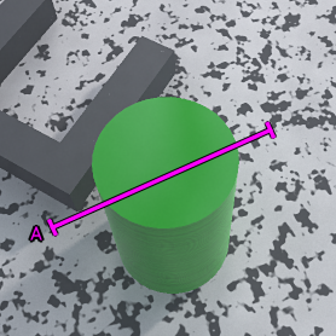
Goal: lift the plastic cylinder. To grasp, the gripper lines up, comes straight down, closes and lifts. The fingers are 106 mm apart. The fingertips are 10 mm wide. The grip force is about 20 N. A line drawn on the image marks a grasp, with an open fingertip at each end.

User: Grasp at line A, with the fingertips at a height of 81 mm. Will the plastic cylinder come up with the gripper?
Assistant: Yes
